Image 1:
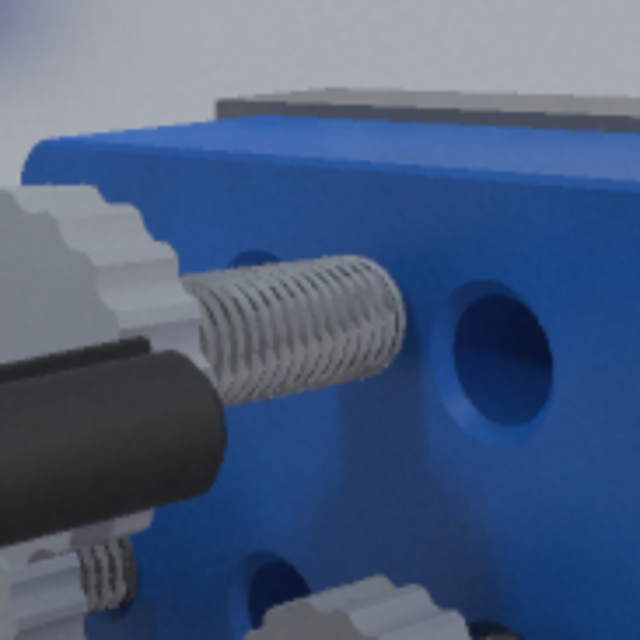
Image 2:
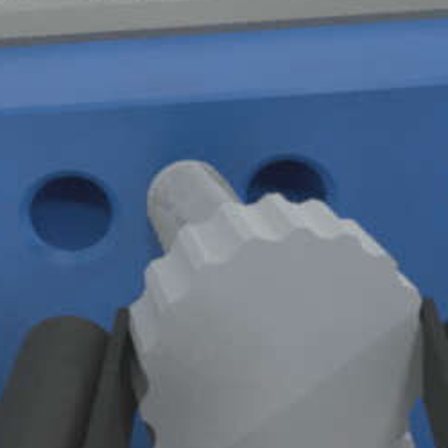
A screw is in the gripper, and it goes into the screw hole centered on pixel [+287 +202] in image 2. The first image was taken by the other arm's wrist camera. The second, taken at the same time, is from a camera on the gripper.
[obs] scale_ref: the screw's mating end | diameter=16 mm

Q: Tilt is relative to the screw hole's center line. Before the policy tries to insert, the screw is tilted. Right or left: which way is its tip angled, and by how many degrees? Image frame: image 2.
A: Left, 12 degrees

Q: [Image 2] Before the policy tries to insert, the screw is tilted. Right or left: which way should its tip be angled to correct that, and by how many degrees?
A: Right, 12 degrees

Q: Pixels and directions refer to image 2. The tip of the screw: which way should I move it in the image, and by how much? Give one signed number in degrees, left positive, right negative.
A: -12°

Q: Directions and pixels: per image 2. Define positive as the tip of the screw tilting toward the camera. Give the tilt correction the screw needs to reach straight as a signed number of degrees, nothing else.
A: 3

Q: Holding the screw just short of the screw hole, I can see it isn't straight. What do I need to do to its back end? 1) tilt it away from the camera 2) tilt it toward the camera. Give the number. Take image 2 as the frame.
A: 1

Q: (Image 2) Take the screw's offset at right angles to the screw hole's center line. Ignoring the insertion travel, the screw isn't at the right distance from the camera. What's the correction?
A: Move it farther from the camera.

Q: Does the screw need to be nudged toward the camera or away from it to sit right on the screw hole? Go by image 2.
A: Away from it

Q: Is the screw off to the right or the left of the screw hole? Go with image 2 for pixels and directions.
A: It's off to the left.

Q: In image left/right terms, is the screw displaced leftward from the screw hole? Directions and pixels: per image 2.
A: Yes

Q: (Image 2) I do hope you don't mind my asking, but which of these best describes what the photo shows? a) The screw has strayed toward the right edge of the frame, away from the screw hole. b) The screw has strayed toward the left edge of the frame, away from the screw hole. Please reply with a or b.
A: b
